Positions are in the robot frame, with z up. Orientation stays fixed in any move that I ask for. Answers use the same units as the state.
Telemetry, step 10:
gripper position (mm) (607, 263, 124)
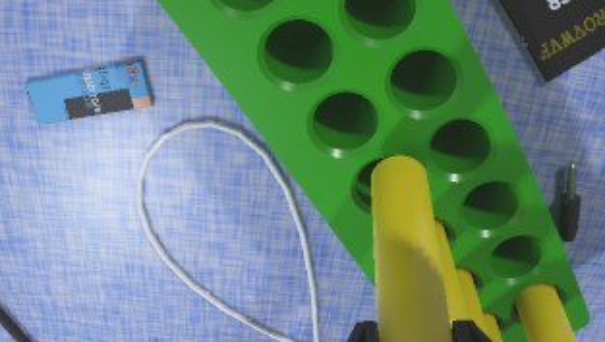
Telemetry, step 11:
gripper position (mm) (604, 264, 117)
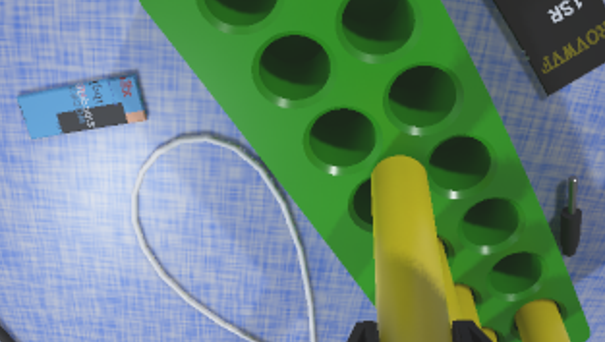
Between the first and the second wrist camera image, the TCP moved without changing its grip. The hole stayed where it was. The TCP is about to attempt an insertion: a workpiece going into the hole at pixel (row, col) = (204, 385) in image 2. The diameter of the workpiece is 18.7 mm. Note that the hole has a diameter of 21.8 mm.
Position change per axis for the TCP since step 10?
(-3, 1, -7)

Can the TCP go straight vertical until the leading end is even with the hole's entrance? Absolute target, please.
(604, 264, 115)
